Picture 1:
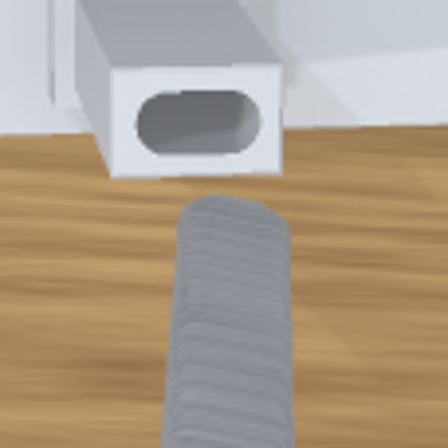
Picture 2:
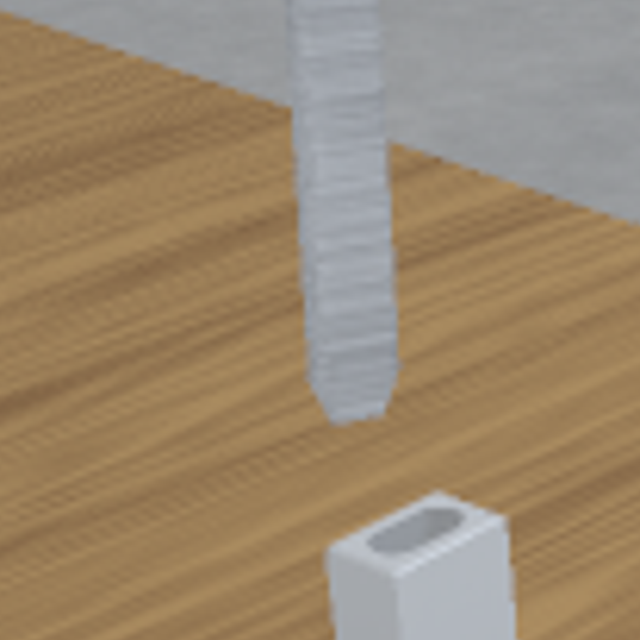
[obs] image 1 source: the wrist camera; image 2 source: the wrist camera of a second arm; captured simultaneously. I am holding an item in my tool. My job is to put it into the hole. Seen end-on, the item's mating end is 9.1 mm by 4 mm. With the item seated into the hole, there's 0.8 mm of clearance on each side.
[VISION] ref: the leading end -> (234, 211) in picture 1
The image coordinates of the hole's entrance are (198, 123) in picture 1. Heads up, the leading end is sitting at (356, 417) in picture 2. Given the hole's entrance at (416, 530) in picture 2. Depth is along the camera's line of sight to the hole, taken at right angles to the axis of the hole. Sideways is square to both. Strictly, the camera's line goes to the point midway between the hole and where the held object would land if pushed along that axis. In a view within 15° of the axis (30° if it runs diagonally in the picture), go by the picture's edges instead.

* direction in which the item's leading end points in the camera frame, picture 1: [0.00, -0.39, 0.92]
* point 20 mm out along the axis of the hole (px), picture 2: (395, 333)

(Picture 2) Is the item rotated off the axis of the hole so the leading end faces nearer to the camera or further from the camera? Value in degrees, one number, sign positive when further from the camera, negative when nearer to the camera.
-10

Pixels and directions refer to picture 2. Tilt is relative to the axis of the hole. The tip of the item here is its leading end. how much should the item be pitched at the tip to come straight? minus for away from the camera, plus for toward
-10°

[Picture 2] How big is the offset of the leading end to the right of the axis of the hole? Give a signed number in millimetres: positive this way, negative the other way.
-4.4

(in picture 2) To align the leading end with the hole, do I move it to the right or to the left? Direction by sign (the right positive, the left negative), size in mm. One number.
4.4
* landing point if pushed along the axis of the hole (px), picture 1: (216, 178)
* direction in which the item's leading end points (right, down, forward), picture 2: [0.03, 0.95, 0.31]

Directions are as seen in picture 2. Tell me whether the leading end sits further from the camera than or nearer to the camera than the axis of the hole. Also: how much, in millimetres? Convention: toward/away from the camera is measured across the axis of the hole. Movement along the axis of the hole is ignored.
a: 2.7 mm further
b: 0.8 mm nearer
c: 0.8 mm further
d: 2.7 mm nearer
a

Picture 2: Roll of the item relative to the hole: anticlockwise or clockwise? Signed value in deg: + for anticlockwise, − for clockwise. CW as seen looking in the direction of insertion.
-12

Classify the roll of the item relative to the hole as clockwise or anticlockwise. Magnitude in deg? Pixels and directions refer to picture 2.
clockwise, 12°
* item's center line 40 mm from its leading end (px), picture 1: (228, 411)
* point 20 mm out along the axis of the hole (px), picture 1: (231, 180)
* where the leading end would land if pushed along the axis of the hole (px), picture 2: (368, 522)

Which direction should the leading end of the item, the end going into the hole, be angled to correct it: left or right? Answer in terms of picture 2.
right

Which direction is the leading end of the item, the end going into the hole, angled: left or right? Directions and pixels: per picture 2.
left
